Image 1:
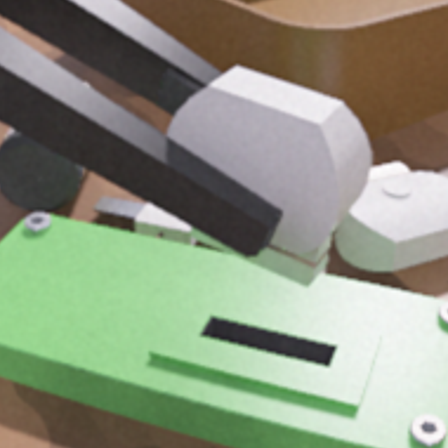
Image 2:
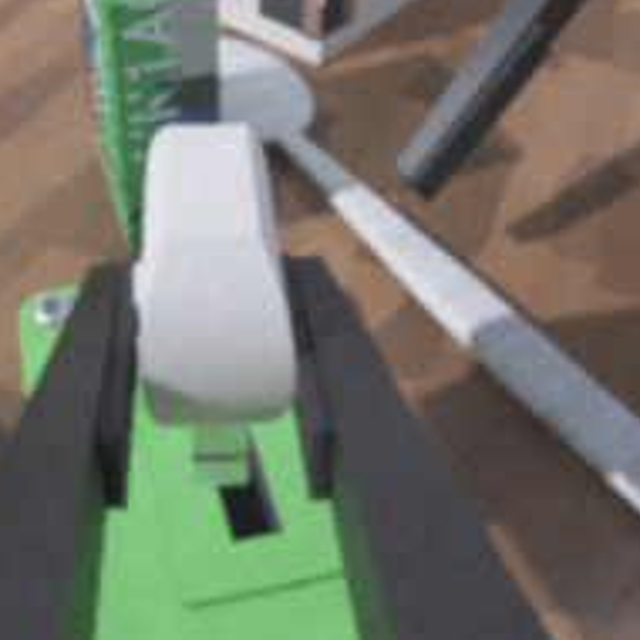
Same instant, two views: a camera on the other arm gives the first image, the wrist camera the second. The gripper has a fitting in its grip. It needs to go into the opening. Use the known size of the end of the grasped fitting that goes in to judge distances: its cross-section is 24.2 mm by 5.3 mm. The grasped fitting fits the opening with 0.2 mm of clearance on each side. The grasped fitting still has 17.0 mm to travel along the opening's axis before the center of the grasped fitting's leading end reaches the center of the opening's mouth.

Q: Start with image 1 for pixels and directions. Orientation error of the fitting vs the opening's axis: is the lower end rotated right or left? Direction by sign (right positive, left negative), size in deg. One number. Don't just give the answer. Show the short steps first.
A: Lower end at (255, 254)
30 mm back along its center line: (274, 103)
If it were straight, that would be at (258, 98)
The difference has a component of 16.3 px right
At about 6.53 px/mm, that's 16.3 / 6.53 = 2.5 mm
Its upper end leans asin(2.5 / 30) = 5° that way, so its lower end points left
Answer: -5
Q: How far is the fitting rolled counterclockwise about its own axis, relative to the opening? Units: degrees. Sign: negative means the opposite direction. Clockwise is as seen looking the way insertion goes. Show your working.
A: Across its lower end, its midline runs from (199, 230) to (314, 280)
Matched to the opening, that would run from (194, 236) to (318, 273)
So it's rolled about 10° clockwise
Answer: -10
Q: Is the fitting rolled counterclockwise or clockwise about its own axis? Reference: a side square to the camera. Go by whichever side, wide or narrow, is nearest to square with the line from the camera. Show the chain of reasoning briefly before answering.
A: Across its lower end, its midline runs from (199, 230) to (314, 280)
Square to the camera, that would run from (190, 246) to (320, 263)
So it's rolled about 24° clockwise
Answer: clockwise
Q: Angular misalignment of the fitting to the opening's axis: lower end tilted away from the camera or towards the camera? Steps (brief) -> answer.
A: If it were straight, the fitting would be seen about 53° from end-on
It's seen about 51° from end-on
Its upper end leans 53 - 51 = 2° towards the camera, so its lower end points away from the camera
Answer: away
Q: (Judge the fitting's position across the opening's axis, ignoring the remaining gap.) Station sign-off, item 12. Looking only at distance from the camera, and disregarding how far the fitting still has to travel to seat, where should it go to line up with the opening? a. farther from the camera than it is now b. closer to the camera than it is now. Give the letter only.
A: b
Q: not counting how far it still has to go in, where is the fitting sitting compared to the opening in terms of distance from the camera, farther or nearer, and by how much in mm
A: farther, 3.6 mm
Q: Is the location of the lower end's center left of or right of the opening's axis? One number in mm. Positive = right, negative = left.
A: -2.8
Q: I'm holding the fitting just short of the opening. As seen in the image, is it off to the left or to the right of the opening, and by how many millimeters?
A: To the left, 2.8 mm
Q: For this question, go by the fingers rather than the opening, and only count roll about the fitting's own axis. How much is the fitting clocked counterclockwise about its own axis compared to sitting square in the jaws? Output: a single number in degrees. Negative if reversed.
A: 0
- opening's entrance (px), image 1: (268, 340)
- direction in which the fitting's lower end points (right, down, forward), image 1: [-0.07, 0.77, 0.64]
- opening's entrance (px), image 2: (233, 457)
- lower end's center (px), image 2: (216, 405)
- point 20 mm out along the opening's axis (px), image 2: (231, 361)
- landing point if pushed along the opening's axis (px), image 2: (219, 484)
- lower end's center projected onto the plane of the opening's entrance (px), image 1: (253, 327)
